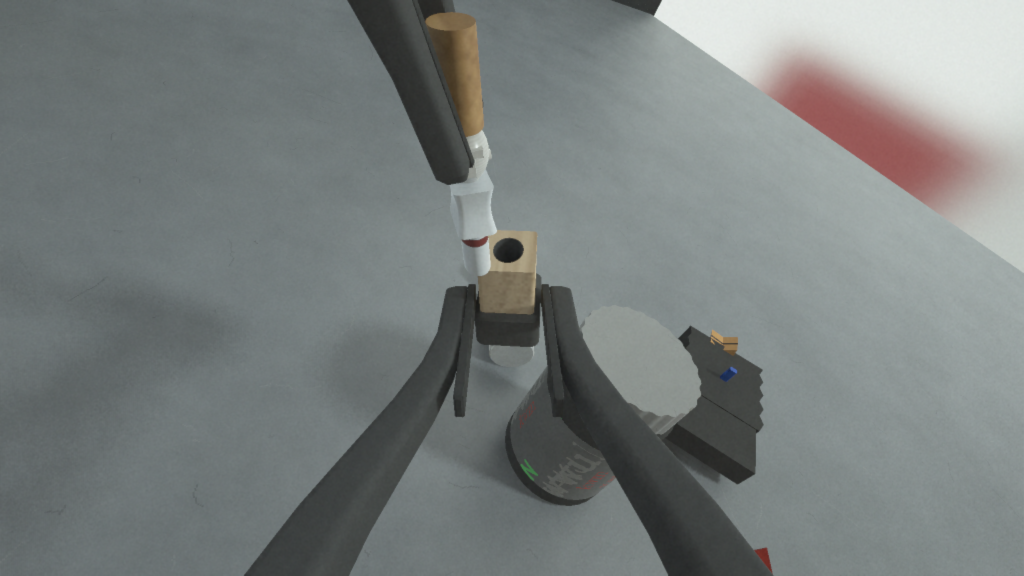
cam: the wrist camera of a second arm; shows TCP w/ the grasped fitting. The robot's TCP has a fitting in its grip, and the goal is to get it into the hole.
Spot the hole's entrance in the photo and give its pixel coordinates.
(508, 249)

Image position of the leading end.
(477, 265)

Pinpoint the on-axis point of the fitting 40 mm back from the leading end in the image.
(455, 68)

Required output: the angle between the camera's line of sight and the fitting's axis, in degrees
52 degrees

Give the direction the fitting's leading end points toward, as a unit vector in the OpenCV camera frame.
[0.04, 0.75, 0.66]

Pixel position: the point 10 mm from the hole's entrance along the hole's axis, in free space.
(507, 212)

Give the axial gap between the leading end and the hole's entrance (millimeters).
0.3 mm

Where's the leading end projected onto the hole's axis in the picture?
(508, 249)

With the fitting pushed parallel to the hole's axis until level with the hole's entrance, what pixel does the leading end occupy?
(477, 266)

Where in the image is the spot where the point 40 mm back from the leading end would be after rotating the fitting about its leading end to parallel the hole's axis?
(462, 70)

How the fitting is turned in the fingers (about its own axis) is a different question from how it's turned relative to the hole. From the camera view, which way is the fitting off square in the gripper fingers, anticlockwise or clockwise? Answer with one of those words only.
anticlockwise

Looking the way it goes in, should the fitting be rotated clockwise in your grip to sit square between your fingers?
Yes

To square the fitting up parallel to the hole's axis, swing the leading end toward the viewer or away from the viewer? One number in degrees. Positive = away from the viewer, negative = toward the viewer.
1

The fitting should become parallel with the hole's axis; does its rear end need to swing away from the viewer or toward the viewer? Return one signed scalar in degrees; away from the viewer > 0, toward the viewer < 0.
-1

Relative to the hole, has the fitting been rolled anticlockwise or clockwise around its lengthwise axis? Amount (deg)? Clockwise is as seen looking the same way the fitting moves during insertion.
anticlockwise, 19 degrees

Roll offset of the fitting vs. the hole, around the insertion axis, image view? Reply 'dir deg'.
ccw 19

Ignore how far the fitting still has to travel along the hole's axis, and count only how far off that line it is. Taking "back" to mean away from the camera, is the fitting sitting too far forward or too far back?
too far forward

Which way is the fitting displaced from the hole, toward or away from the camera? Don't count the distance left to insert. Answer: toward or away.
toward

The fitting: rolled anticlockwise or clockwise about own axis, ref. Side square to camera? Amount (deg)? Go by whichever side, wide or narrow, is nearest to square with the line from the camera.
anticlockwise, 8 degrees

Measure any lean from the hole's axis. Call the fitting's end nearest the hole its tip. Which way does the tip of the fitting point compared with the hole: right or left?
Right

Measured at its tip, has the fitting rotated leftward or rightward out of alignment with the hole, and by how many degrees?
Rightward, 2°
